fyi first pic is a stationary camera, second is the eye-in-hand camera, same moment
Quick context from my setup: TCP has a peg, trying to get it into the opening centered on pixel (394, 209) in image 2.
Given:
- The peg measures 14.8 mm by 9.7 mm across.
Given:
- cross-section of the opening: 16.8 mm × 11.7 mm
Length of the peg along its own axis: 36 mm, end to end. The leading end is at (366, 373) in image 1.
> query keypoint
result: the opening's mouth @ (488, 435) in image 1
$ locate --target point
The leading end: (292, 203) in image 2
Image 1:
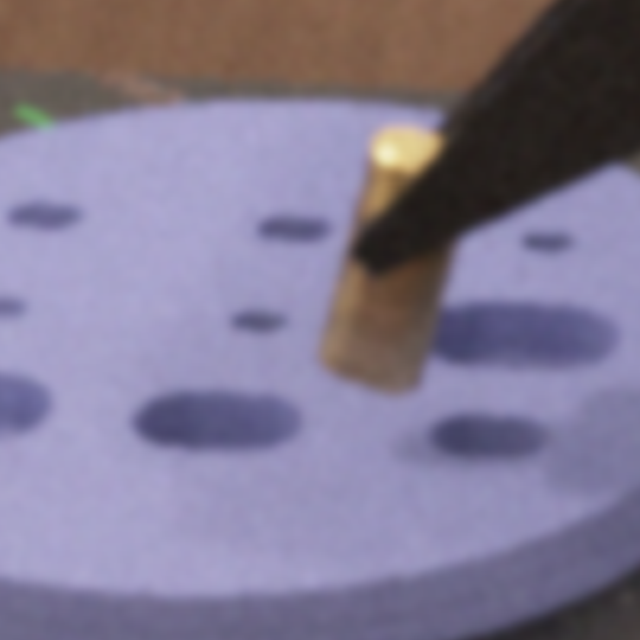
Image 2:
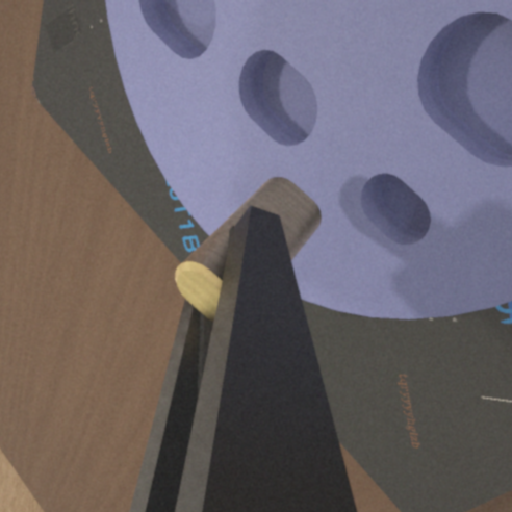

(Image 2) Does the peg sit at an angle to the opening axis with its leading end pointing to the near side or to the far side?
Far side
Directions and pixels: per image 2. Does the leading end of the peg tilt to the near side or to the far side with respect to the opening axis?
Far side
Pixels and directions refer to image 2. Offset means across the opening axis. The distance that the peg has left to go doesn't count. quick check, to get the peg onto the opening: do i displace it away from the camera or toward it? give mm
toward the camera, 13 mm
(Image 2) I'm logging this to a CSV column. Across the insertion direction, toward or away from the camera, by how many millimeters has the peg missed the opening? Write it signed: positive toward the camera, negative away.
-13
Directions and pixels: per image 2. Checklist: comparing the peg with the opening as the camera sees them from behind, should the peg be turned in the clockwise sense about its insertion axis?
No
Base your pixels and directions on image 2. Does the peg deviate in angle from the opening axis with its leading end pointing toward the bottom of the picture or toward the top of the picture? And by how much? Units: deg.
Up, 15.1°
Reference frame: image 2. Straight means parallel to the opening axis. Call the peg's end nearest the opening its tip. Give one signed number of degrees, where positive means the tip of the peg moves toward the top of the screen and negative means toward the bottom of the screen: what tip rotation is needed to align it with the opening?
-15.1
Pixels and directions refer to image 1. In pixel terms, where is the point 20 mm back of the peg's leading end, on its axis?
(400, 249)
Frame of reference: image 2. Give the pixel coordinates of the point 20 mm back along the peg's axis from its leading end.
(249, 251)
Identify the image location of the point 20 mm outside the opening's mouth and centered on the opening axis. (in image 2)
(342, 237)
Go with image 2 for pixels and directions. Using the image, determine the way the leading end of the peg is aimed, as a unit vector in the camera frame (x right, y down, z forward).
[0.51, -0.58, 0.64]
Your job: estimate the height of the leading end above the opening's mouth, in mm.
13 mm
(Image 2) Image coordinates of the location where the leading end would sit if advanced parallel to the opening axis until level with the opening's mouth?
(327, 189)
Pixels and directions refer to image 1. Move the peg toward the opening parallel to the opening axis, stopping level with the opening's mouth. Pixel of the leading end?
(370, 457)
